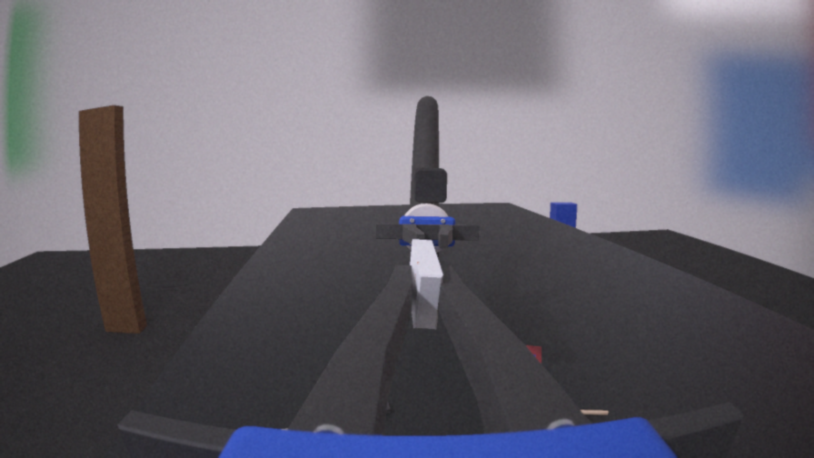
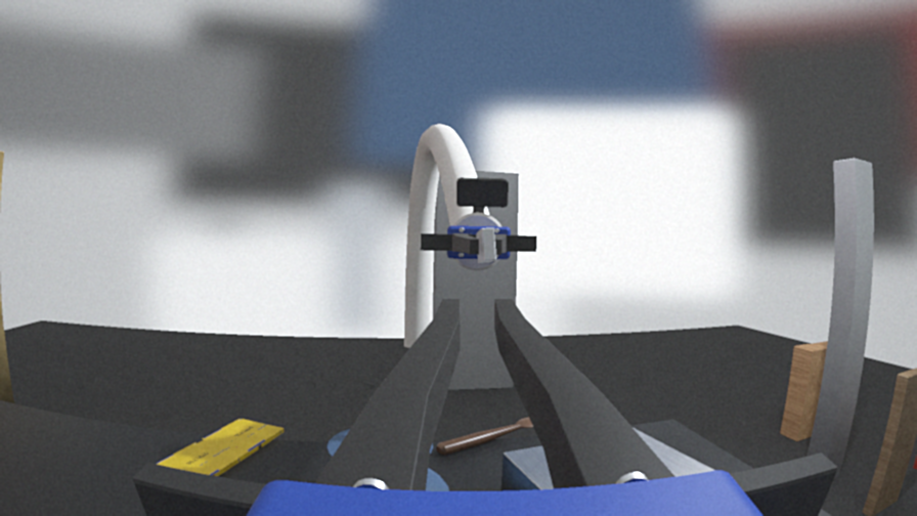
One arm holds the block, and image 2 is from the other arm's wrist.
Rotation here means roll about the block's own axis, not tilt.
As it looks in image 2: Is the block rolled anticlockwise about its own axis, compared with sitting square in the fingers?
Yes
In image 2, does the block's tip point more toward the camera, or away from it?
Toward
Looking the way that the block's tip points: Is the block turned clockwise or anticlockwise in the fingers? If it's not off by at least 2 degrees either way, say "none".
Clockwise
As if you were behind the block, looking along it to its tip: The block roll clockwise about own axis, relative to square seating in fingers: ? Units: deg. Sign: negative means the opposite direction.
5
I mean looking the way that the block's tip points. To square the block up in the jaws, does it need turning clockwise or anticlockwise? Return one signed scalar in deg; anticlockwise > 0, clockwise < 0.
5
